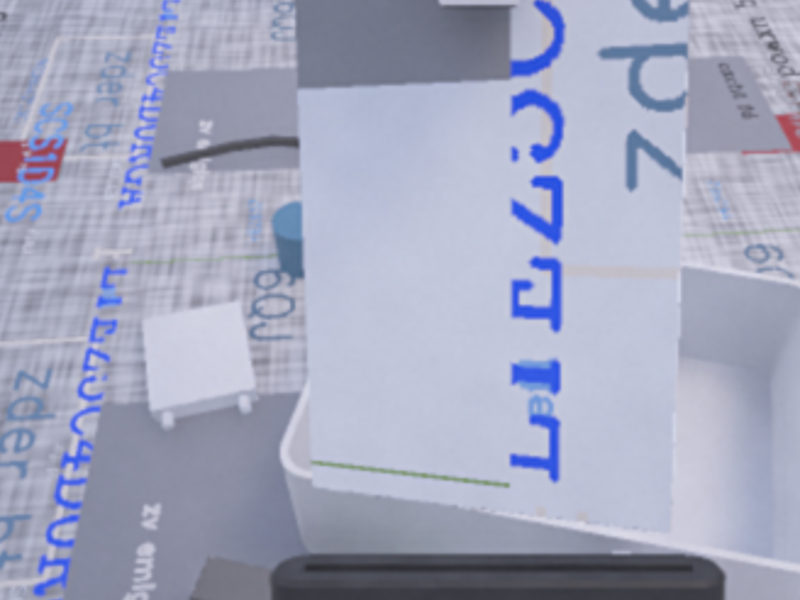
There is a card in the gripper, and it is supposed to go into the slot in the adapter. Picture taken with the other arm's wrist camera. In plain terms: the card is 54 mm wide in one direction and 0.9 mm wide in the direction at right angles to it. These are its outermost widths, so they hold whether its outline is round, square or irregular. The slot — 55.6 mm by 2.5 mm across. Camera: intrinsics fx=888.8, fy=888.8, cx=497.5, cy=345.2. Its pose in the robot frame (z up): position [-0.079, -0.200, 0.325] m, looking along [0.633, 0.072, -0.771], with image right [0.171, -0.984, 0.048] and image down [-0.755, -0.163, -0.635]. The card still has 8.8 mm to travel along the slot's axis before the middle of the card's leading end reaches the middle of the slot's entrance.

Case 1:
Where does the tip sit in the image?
(479, 508)

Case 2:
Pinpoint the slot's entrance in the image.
(497, 567)

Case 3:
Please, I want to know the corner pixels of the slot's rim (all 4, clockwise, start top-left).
(305, 563), (689, 563), (693, 570), (302, 570)

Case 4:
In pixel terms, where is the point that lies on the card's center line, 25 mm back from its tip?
(479, 334)

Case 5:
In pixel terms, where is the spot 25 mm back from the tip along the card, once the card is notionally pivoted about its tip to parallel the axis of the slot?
(479, 334)

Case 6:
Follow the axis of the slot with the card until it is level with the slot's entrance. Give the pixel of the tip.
(479, 567)

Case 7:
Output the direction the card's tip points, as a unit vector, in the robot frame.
[-0.64, -0.15, -0.76]

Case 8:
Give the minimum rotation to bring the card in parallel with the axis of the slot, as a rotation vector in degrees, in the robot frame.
[0, 0, 0]

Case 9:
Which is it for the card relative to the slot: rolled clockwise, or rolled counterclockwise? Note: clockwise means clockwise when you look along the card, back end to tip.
Clockwise

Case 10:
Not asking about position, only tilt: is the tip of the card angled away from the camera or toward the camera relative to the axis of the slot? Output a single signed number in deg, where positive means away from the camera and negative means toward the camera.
0.0
